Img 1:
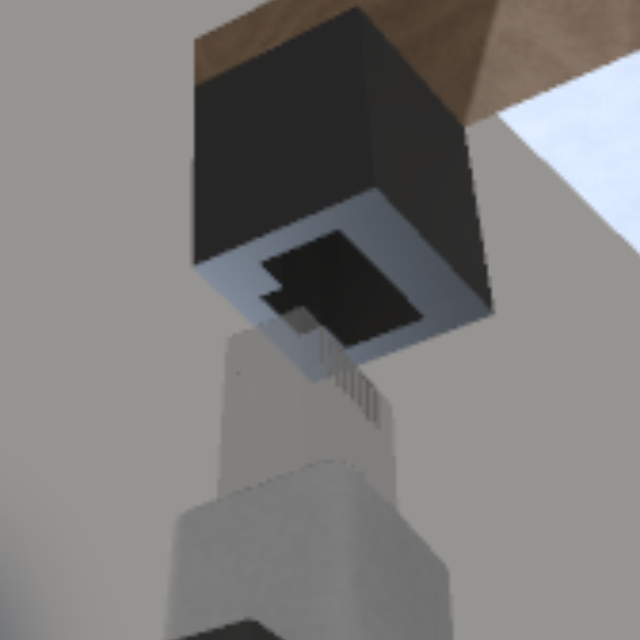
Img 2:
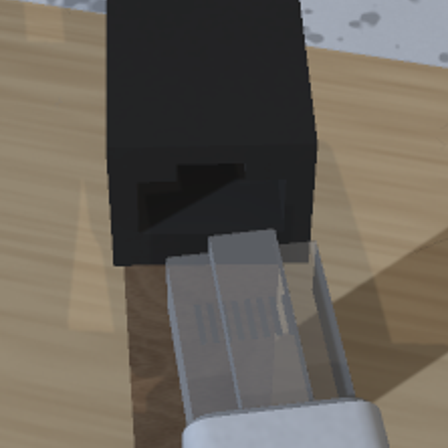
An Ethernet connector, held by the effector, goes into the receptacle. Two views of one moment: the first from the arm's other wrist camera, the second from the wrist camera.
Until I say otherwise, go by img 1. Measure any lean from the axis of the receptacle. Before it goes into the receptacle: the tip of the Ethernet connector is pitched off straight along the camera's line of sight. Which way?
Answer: Away from the lens
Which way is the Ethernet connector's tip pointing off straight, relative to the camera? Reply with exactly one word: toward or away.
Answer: away
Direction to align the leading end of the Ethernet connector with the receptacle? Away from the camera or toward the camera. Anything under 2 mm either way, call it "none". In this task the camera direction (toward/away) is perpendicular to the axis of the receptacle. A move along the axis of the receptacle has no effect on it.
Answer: none
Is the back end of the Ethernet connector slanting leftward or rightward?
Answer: It slants leftward.
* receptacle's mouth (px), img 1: (342, 290)
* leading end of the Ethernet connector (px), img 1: (309, 370)
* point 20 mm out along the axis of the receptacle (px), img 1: (360, 527)
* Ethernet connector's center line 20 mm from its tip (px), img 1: (308, 610)
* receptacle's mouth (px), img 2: (210, 207)
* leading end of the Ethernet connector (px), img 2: (240, 271)
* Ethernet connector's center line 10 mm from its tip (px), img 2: (264, 387)
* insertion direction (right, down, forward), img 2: [0.03, -0.67, 0.74]
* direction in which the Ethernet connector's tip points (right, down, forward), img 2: [-0.09, -0.68, 0.73]
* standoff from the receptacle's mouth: 7.7 mm
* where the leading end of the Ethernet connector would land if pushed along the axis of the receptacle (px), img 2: (234, 191)
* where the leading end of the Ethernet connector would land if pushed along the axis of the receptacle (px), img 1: (305, 286)
